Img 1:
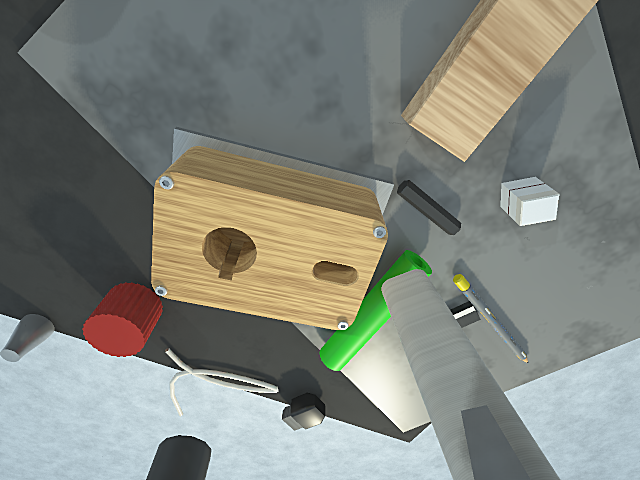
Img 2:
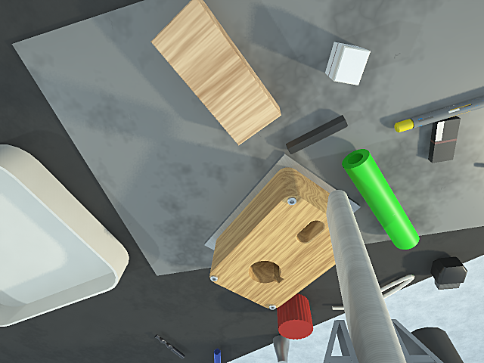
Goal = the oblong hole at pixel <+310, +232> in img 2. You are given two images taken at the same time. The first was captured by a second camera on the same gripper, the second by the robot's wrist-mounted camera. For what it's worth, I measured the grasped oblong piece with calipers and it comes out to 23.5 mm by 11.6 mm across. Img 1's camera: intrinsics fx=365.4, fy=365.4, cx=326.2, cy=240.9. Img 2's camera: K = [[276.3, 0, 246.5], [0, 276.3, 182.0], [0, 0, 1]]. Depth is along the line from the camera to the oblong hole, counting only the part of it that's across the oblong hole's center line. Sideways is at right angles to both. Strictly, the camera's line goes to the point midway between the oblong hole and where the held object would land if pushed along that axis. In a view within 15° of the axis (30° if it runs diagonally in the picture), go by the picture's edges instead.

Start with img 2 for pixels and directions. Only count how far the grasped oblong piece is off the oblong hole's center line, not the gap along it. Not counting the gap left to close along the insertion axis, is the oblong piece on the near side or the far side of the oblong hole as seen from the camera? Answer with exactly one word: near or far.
near

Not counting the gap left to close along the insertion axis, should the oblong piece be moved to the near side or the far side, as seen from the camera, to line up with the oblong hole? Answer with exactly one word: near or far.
far

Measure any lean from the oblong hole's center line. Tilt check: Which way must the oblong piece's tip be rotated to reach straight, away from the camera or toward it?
The tip must be rotated 7° toward the camera.

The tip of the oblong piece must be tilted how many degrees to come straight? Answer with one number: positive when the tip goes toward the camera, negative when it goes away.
+7°

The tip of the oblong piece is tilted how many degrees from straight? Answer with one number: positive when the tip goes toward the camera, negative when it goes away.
-7°

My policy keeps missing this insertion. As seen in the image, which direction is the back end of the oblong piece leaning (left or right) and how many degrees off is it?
Left, 4 degrees

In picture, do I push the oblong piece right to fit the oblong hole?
No

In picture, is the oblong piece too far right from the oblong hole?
Yes

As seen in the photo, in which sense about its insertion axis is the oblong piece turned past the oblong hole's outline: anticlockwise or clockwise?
anticlockwise

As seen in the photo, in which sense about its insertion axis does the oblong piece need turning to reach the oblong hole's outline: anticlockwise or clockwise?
clockwise
